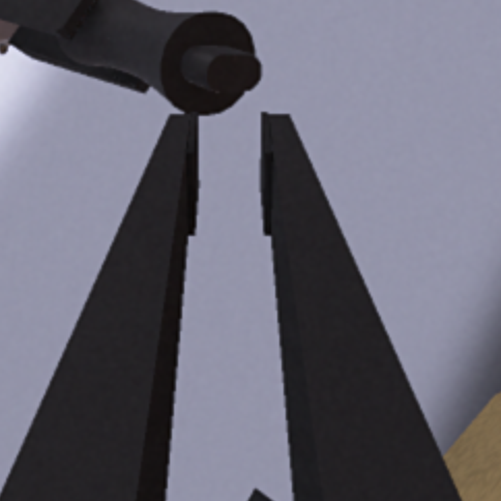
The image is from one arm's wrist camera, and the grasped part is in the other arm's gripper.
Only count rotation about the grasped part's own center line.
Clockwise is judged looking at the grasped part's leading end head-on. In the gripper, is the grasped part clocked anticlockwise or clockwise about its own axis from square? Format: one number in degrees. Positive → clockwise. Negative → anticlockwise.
-30.4

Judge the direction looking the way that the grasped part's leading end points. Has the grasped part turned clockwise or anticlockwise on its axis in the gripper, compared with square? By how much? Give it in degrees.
Clockwise, 30.4°

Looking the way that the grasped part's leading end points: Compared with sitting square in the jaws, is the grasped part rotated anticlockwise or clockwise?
Clockwise
